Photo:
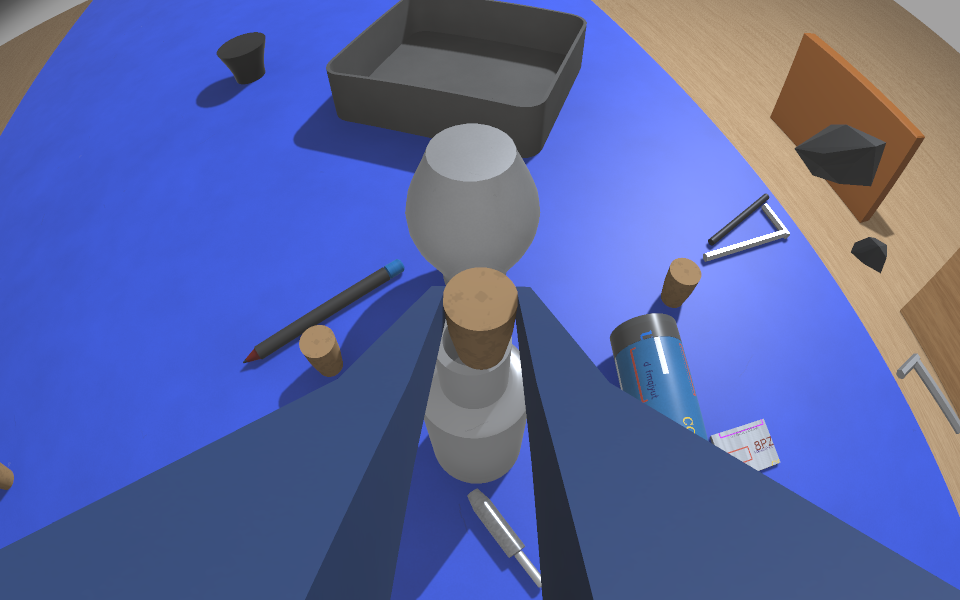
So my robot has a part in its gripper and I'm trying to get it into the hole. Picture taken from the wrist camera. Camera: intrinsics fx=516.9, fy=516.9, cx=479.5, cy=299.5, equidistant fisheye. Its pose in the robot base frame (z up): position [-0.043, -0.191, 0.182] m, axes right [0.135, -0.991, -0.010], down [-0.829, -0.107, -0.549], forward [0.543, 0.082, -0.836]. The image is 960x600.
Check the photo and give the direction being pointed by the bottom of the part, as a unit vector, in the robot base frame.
[0.01, 0.00, -1.00]

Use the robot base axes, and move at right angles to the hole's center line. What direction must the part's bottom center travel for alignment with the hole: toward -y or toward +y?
+y

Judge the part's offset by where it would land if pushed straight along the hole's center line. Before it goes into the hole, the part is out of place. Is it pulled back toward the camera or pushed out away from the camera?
Pulled back

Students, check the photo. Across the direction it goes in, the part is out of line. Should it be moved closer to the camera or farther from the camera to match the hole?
Farther

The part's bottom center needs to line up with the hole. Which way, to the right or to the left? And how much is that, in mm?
left, 2 mm

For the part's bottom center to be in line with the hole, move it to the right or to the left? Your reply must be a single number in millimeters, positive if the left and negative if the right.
+2

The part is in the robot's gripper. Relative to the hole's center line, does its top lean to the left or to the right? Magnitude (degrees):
0 degrees

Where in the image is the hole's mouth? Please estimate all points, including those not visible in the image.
(472,339)

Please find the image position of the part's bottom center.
(481,347)

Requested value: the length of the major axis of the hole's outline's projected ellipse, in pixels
59 px

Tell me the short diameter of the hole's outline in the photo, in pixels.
51 px

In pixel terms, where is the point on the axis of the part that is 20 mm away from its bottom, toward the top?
(480,308)

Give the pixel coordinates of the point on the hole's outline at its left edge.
(442,340)

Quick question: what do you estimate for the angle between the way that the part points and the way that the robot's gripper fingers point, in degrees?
50 degrees

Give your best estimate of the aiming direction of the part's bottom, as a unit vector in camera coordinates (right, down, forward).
[0.01, 0.54, 0.84]

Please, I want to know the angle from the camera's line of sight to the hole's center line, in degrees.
29 degrees

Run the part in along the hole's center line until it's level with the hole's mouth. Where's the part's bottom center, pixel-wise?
(481,358)

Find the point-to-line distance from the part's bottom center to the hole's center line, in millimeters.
7 mm
